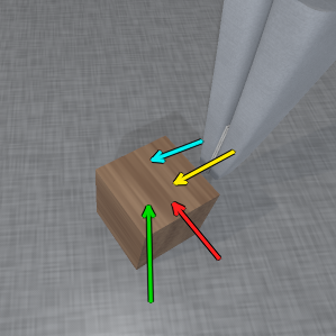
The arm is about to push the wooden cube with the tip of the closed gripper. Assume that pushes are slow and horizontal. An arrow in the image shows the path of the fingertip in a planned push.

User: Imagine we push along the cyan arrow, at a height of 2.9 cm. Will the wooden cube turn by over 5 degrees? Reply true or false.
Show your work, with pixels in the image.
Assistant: The push goes from (201, 141) to (153, 159).
In the image, it goes mostly left.
The center of mass is at (150, 204). Projected to the push's height, it's at (152, 198).
The push's line passes above the center of mass.
Pushing left, above the center of mass, turns it counterclockwise.
Answer: true
